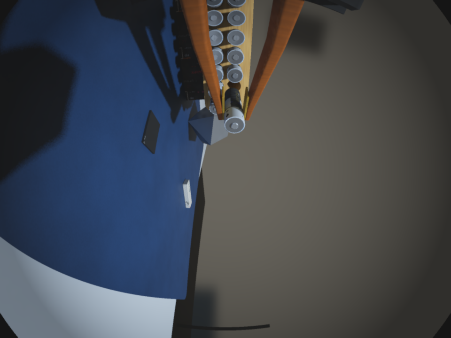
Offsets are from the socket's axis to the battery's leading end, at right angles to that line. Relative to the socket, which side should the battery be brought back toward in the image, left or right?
Right

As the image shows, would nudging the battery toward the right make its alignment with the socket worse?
No
